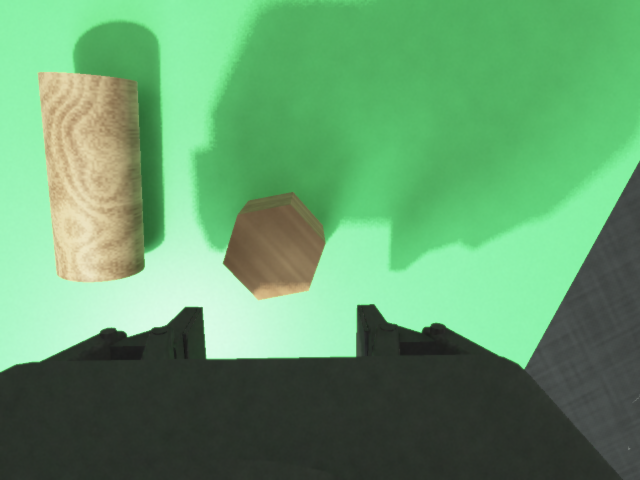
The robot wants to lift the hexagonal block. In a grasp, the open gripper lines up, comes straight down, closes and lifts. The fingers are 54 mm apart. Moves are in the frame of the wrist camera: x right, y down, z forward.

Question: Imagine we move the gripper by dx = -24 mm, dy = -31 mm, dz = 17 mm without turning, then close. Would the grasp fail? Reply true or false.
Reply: true

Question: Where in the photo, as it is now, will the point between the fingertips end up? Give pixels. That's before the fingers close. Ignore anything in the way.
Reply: [223, 245]

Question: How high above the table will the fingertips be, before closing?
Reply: 15 mm

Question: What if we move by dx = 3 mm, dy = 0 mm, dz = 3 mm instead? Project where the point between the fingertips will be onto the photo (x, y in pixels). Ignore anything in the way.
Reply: [290, 331]

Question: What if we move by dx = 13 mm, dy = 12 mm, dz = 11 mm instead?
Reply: [317, 358]

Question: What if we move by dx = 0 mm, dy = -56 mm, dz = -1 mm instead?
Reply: [279, 176]
